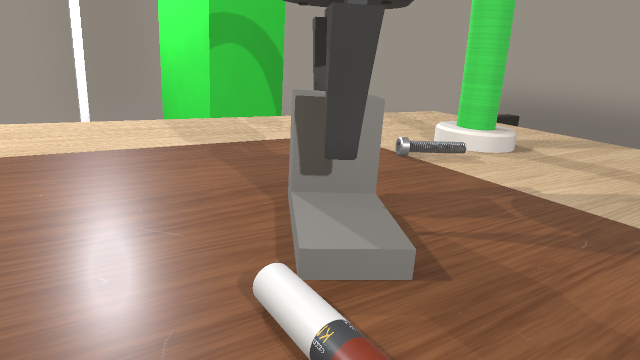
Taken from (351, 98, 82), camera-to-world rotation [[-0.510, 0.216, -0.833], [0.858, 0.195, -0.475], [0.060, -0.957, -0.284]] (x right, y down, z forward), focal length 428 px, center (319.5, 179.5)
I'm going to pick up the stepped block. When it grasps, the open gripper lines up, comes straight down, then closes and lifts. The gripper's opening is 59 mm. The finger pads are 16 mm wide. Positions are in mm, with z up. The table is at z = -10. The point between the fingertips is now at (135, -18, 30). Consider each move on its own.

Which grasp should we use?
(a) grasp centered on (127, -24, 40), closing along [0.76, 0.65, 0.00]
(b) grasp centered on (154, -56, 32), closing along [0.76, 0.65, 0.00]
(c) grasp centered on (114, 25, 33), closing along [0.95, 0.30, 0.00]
(a)

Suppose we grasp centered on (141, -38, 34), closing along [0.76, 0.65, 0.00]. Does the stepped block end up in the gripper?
Yes.
